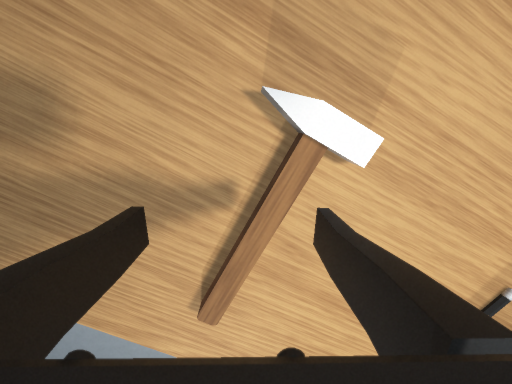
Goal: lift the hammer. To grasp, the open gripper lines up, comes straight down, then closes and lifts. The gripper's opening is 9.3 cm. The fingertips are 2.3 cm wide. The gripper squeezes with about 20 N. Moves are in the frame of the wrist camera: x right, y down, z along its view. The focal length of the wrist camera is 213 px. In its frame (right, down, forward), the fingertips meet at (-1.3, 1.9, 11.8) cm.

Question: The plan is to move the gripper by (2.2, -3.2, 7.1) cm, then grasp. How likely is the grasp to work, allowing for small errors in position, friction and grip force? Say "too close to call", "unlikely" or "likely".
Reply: likely

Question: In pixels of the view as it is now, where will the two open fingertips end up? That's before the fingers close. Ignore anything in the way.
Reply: (213, 177) and (317, 178)
